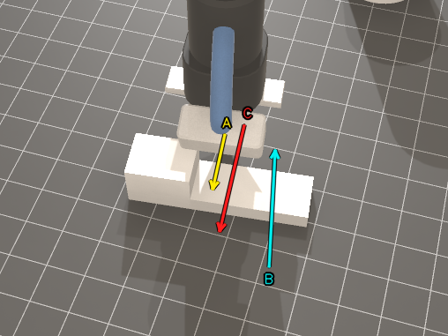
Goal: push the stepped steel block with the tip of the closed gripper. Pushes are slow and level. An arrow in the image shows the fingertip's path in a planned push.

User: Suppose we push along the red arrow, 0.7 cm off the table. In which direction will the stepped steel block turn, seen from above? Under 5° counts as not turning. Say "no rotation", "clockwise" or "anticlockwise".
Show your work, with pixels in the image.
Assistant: The push goes from (244, 125) to (219, 230).
In the image, it goes mostly down.
The center of mass is at (198, 179). Projected to the push's height, it's at (199, 184).
The push's line passes right of the center of mass.
Pushing down, right of the center of mass, turns it clockwise.
Answer: clockwise
